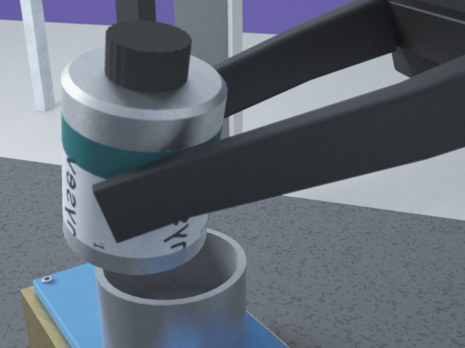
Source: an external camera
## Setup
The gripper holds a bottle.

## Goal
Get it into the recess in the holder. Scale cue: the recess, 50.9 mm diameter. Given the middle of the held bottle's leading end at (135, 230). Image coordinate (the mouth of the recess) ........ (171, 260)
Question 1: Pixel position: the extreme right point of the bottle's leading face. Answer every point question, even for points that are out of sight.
(199, 231)
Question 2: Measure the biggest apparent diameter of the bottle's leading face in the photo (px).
130
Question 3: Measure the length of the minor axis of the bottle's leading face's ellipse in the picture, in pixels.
81
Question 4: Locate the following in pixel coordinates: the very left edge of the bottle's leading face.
(69, 229)
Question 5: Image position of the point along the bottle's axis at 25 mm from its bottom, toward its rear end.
(140, 170)
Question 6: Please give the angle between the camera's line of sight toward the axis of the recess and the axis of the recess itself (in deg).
59
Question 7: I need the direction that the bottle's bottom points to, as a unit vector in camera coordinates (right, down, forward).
[-0.14, 0.83, 0.54]
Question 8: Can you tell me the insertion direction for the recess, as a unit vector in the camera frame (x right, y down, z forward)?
[0.01, 0.92, 0.39]
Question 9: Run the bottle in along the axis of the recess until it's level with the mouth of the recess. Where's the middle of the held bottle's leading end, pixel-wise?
(139, 278)
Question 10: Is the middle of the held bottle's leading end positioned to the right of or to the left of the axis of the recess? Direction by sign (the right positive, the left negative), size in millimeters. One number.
-11.9
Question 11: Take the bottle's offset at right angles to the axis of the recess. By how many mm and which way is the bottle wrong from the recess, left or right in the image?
11.9 mm left
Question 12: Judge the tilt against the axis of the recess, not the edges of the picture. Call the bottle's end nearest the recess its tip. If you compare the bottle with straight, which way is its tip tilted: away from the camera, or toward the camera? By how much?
Away from the camera, 11 degrees
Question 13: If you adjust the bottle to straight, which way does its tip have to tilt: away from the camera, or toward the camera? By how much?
Toward the camera, 11 degrees
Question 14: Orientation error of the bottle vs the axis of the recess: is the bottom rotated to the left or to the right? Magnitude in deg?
7 degrees left
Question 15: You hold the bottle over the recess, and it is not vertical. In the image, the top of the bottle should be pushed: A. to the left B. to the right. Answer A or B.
A
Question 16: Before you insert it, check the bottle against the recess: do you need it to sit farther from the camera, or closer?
Farther
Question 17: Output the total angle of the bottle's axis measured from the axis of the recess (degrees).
13
